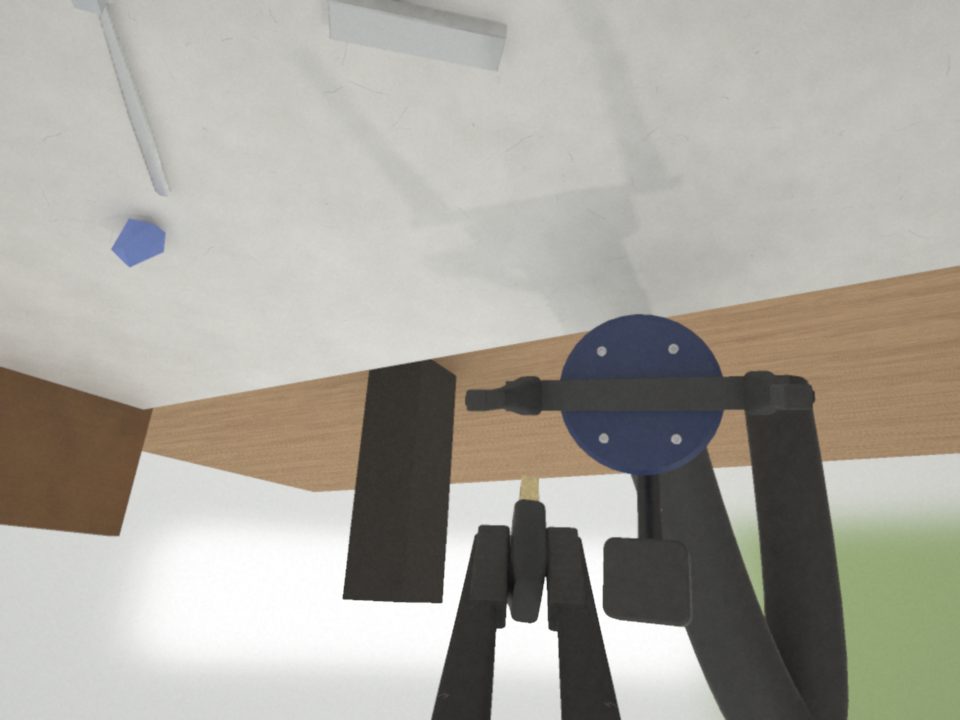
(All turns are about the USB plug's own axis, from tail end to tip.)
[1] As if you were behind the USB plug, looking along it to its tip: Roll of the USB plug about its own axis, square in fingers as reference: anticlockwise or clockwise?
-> clockwise
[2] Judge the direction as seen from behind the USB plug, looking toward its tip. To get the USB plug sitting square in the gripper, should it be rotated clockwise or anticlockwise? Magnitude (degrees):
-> anticlockwise, 6.1°
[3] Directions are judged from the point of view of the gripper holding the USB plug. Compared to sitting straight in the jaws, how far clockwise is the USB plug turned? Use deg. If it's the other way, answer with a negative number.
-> 6.1
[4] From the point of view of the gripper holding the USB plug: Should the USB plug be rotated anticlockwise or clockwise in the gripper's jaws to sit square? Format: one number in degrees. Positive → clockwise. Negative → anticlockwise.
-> -6.1
